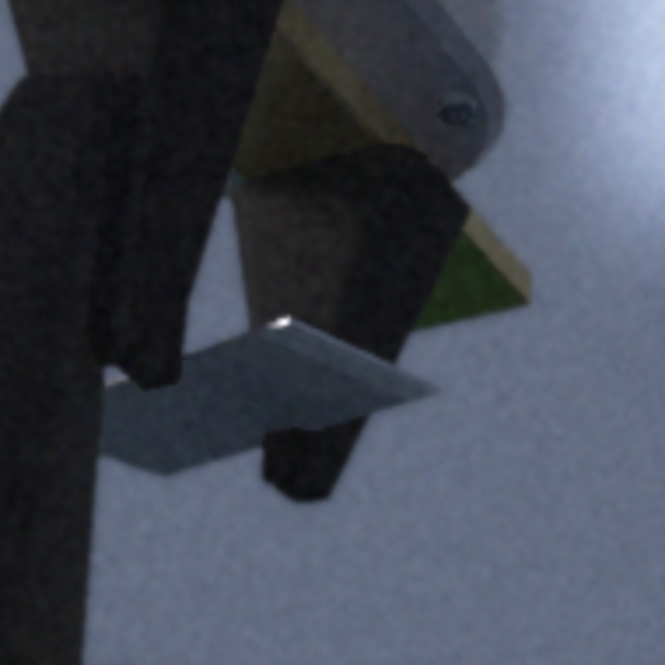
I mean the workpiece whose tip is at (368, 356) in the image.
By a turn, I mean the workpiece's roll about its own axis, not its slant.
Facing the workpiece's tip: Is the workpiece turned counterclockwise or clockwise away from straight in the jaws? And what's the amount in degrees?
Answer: 8° counterclockwise

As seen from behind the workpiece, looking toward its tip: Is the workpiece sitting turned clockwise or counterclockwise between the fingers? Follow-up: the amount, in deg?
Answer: 8° clockwise
